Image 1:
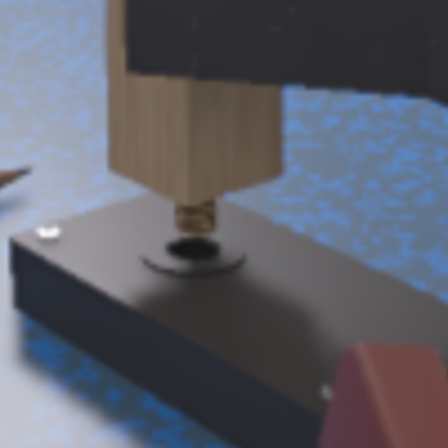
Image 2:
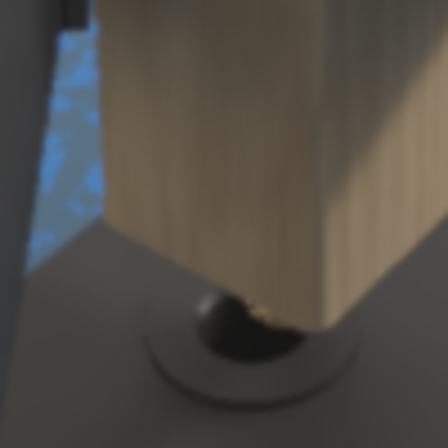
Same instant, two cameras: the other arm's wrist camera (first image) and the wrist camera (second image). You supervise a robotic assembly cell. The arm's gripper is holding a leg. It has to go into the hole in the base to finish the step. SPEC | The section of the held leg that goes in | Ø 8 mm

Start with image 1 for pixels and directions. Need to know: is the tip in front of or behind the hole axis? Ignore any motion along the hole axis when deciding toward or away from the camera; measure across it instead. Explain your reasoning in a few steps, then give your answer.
Image 1: tip at (196, 228), hole at (193, 248)
Image 2: tip at (289, 297), hole at (253, 321)
Let g be the gap along the axis, d the offset away from image 1's camera, and s the offset to the right in image 1
s ≈ 0.5 mm
In image 1 it looks 3.7 mm out along the axis: 0.91 g + 0.41 d = 3.7
In image 2 it looks 3.3 mm across the axis (right is positive): 0.98 d + 0.19 s = 3.3
Solving: g = 2.6 mm, d = 3.3 mm
Answer: Behind
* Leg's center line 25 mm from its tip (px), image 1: (195, 98)
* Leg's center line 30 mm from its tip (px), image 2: (288, 20)
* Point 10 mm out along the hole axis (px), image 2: (251, 234)
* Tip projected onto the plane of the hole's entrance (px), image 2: (290, 319)
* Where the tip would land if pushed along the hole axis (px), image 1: (196, 241)
